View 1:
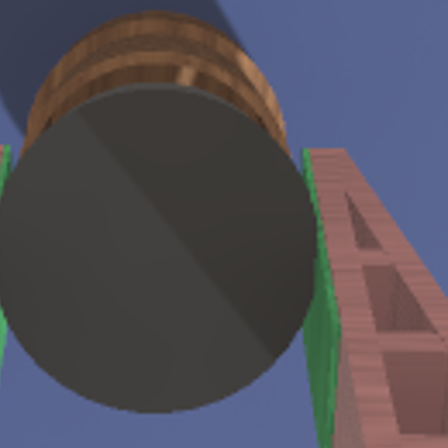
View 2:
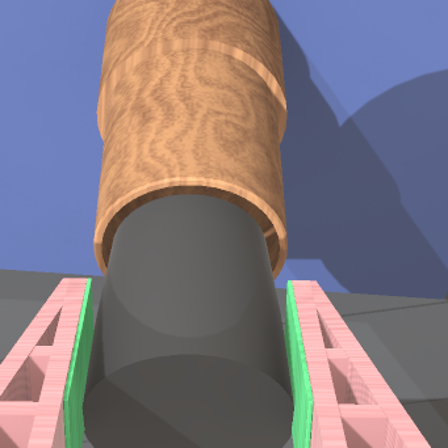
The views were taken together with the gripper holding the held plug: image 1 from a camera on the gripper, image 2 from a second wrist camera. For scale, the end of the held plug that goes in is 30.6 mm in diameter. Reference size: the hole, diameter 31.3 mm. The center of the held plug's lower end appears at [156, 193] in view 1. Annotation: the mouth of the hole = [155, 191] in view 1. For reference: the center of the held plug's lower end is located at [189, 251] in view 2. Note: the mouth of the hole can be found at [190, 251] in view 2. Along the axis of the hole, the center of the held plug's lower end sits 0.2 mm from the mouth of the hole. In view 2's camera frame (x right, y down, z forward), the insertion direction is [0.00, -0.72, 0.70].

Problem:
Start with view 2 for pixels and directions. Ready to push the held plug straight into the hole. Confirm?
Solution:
Yes. It's lined up and straight, so slide it straight in.
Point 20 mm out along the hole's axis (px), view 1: [154, 220]
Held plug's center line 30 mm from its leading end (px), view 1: [155, 240]
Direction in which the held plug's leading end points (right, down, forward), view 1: [-0.01, -0.11, 0.99]
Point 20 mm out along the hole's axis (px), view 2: [189, 338]
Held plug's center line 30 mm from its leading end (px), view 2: [188, 387]
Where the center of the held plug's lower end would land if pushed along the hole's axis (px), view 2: [189, 250]
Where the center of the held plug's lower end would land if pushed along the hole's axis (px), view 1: [156, 193]
